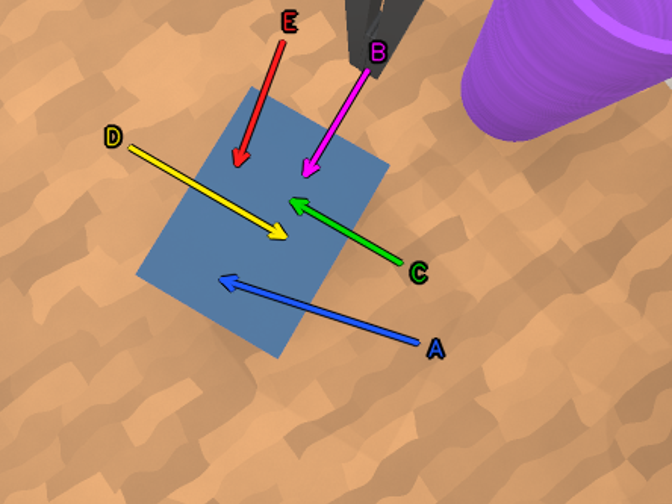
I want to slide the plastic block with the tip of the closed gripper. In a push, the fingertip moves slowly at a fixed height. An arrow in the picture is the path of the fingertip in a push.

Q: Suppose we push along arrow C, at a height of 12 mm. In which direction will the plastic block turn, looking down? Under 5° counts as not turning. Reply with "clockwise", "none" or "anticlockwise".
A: anticlockwise
